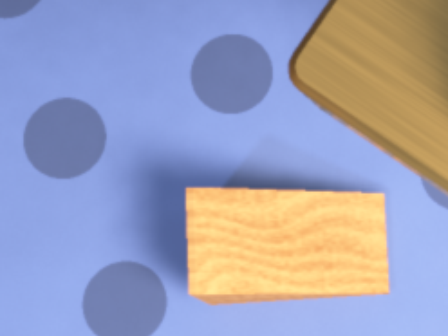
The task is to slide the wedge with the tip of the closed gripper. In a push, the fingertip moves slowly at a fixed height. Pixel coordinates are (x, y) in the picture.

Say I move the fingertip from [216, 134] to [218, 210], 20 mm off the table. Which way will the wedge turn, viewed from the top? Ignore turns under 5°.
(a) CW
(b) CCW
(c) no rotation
b

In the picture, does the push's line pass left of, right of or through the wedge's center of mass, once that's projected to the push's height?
Left of it

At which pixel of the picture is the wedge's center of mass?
[268, 246]
